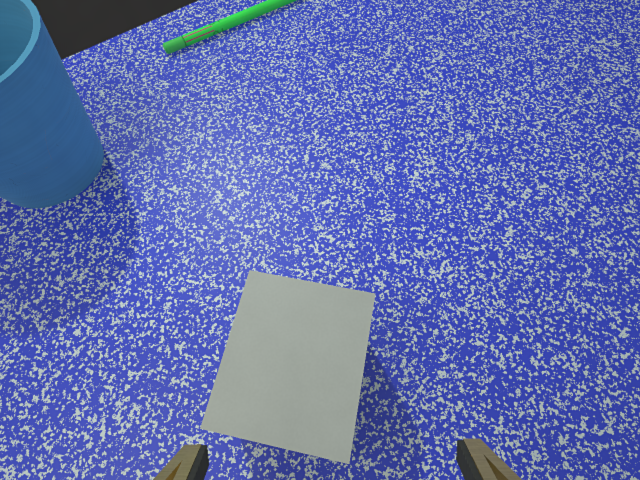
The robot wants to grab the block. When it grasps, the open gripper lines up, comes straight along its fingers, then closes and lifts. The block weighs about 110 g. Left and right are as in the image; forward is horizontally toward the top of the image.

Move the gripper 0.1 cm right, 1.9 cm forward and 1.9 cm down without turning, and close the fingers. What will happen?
A finger hits the block on the way in.

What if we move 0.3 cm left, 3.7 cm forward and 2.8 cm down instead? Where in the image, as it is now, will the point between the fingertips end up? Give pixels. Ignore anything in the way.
(324, 345)

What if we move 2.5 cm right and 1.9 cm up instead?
(433, 452)
